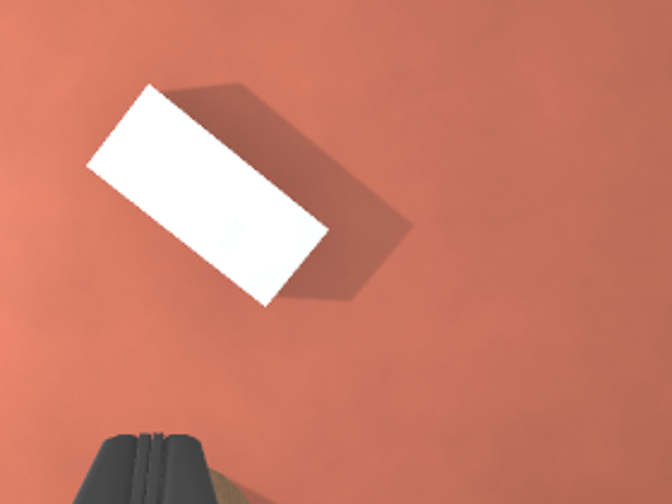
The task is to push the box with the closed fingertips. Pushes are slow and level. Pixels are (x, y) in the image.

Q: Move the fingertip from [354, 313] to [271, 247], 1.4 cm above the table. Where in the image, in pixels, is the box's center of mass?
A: [208, 197]

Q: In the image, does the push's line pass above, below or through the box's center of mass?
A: Through it

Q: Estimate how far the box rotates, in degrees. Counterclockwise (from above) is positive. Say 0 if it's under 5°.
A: 0
